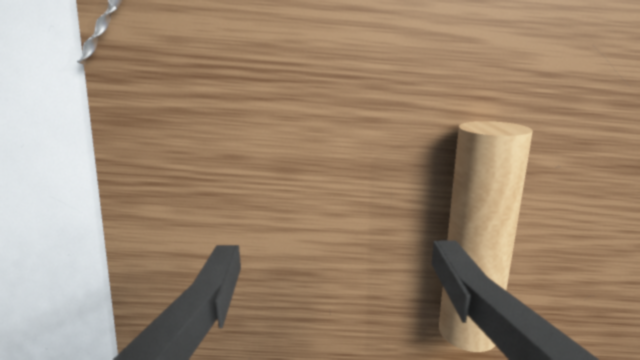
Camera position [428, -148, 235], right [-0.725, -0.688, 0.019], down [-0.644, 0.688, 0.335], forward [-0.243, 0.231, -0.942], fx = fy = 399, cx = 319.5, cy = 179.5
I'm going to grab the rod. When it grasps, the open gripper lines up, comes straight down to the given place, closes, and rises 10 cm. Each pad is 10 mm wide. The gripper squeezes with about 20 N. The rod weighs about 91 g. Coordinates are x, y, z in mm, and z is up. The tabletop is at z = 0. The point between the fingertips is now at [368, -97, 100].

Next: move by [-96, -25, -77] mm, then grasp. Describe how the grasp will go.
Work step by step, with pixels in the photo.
Open fingertips: [409, 258] and [530, 256]
Their height above the table: 22 mm
Way in: clear.
The fingers overlap it by 15 mm from their tips.
Width at the pads: 36 mm
Once gripped, the pads press on it about 10° from head-on.
Weight: about 91 g
Center of mass: [479, 239], 10 mm horizontally from the middle of where it's gripped
The pads can hold that.
Answer: It's held firmly, and lifts cleanly.

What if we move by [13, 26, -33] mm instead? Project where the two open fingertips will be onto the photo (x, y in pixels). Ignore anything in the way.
[196, 238] and [353, 235]

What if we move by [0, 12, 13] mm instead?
[212, 296] and [416, 292]

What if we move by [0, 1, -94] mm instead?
[265, 177] and [387, 175]

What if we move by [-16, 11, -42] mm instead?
[265, 245] and [413, 242]
